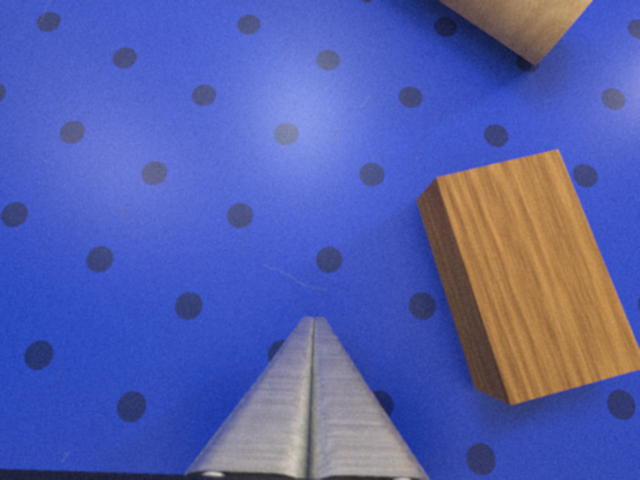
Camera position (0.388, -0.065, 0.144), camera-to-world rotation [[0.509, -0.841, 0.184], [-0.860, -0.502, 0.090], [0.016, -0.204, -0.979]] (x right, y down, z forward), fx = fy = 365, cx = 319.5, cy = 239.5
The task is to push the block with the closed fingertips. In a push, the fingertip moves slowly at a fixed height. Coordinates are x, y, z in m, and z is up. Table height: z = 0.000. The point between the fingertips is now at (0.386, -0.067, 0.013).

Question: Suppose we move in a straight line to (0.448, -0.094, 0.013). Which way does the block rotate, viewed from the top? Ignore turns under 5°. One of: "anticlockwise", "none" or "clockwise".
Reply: clockwise

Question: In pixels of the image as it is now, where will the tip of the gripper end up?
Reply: (463, 216)

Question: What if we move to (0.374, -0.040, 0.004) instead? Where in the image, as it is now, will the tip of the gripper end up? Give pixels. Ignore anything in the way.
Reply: (237, 314)
